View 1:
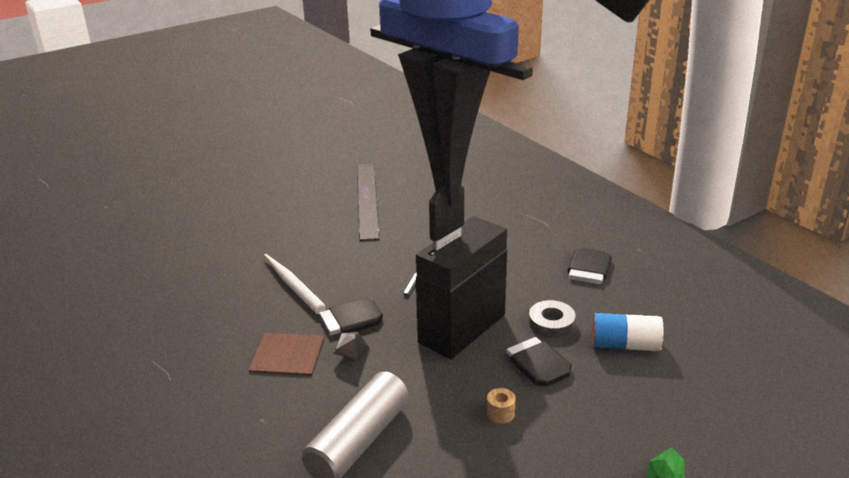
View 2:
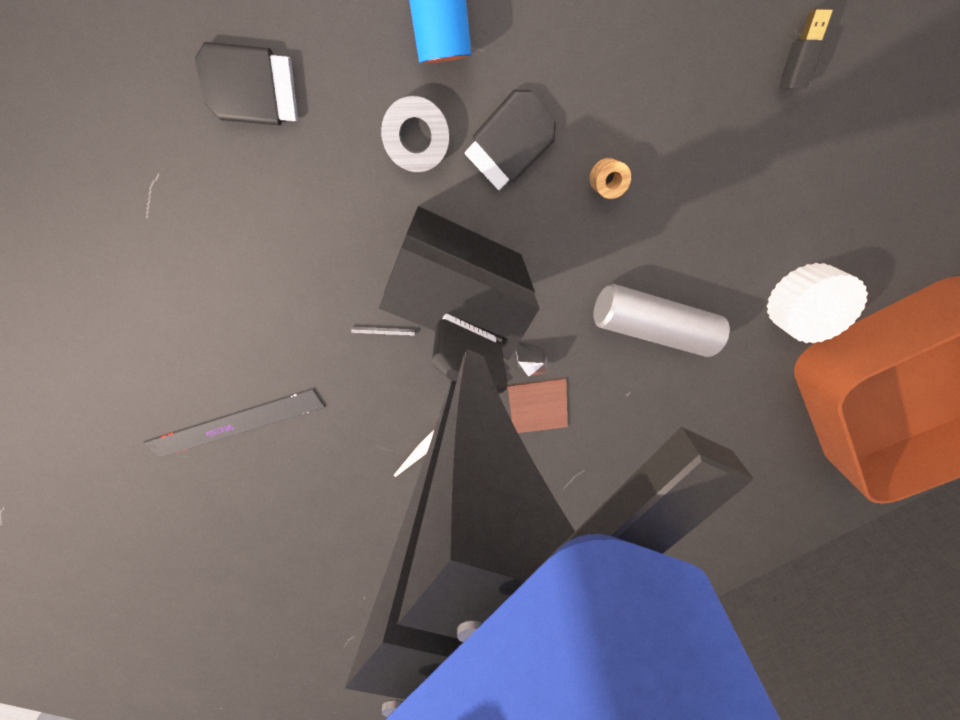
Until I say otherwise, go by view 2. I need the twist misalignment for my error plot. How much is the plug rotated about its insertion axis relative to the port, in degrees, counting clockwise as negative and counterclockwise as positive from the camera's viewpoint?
-3°

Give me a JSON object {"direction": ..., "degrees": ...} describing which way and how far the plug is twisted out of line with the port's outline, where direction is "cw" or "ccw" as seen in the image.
{"direction": "cw", "degrees": 3}

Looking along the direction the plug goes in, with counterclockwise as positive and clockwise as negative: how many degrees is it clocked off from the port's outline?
-3°

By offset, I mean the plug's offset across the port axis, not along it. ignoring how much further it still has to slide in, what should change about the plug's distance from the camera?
make it farther

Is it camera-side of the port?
Yes.

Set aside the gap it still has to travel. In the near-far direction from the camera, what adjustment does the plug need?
Move it farther from the camera.

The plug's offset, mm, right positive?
-6 mm

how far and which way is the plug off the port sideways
6 mm left
